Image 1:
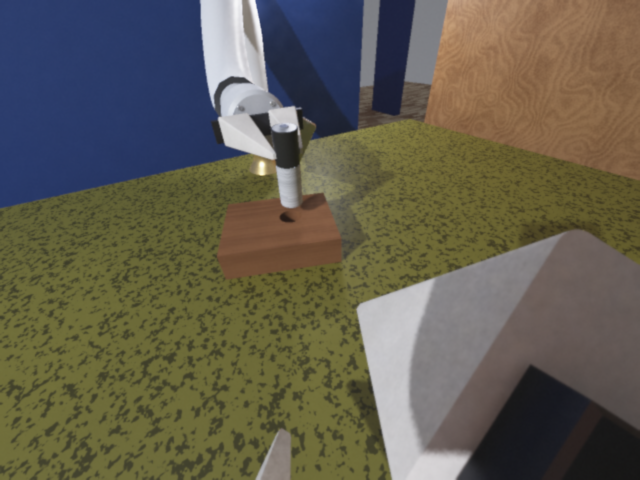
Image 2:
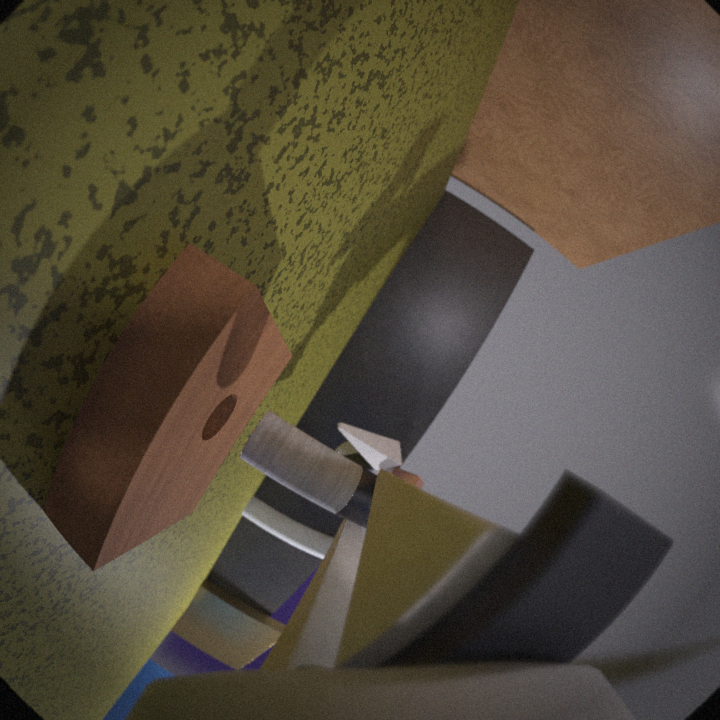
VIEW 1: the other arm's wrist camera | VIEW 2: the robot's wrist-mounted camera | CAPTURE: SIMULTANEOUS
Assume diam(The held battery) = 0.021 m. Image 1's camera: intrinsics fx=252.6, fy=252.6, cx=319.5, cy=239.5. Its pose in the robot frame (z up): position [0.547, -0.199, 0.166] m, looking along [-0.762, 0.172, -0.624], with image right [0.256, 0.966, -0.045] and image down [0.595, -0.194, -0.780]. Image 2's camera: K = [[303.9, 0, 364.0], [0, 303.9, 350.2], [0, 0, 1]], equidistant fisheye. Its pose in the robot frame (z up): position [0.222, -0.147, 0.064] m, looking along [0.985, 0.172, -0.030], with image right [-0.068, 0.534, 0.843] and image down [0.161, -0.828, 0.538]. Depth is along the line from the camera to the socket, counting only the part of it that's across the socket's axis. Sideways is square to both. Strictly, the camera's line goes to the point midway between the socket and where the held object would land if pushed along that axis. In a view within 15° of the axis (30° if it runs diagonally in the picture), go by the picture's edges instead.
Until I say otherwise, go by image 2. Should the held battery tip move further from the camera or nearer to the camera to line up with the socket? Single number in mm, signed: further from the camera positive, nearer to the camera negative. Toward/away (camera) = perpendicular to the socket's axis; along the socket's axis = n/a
+2.7
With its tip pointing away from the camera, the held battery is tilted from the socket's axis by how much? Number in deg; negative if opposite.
-5
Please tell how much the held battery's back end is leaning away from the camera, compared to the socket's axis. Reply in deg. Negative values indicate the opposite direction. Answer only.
+5
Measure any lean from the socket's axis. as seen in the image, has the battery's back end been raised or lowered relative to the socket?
it's been raised.
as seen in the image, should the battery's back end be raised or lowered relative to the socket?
it should be lowered.
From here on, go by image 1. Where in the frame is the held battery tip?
[292, 201]
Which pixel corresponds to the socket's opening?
[290, 216]
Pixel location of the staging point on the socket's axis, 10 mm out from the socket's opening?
[289, 207]
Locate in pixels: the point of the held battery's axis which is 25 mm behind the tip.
[289, 178]
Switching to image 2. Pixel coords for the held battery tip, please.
[254, 433]
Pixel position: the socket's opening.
[220, 417]
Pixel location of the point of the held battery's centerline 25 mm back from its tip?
[312, 469]
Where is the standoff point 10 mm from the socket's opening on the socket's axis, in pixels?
[240, 432]
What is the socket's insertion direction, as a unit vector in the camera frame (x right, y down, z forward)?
[-0.84, -0.54, 0.03]
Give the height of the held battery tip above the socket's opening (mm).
15.0
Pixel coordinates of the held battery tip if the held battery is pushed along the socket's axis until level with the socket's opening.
[222, 410]
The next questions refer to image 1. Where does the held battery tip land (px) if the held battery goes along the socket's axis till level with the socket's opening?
[293, 214]
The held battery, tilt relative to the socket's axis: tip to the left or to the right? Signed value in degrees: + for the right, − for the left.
-1
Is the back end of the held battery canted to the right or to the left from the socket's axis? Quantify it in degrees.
1° right
